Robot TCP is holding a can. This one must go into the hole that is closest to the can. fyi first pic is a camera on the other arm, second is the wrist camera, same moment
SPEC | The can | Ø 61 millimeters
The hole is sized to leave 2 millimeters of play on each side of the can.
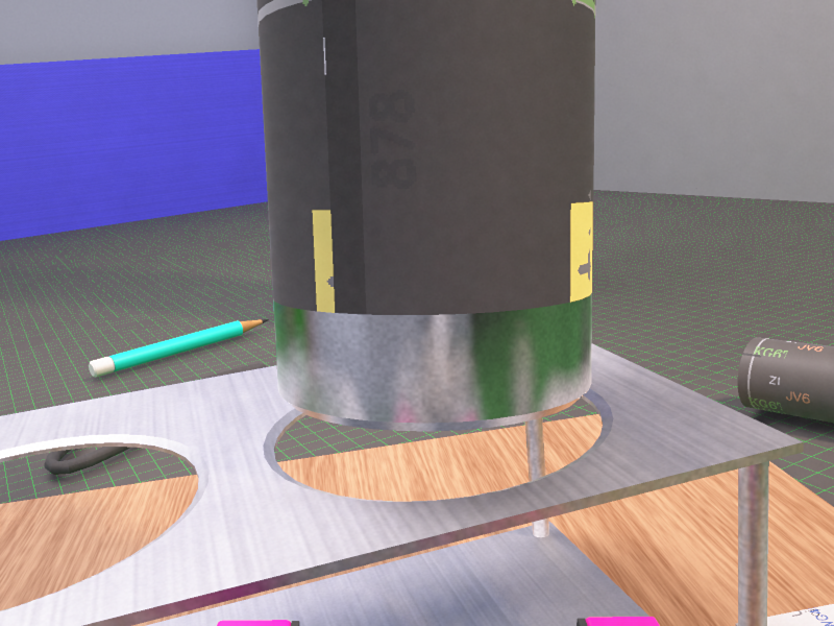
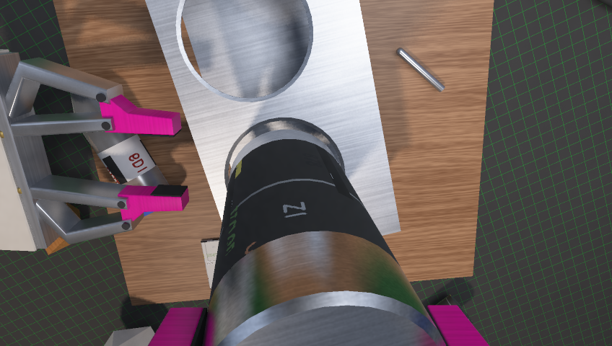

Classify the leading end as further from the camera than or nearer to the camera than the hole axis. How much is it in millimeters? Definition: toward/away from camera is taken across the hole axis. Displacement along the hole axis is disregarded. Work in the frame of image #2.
further, 0.2 mm
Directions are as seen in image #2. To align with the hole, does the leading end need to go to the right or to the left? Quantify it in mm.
left, 0.2 mm
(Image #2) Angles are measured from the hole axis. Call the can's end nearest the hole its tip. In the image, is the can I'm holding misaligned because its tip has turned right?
No
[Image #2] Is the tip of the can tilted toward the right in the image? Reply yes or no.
no
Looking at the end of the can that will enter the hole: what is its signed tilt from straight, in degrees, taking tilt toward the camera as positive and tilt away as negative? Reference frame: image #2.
4.3°
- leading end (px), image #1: (434, 389)
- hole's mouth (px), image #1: (436, 420)
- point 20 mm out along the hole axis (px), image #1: (426, 324)
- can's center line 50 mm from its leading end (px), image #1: (428, 130)
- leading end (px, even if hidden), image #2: (285, 181)
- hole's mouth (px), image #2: (285, 177)
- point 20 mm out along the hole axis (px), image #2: (284, 189)
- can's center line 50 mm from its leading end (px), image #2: (294, 227)
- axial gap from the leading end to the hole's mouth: 6.6 mm
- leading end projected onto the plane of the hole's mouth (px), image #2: (285, 177)
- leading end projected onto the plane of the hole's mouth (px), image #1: (437, 420)
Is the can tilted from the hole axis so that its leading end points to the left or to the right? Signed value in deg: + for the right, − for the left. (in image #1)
-4.3
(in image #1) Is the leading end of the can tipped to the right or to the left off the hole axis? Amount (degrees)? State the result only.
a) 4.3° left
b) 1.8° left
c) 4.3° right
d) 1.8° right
a
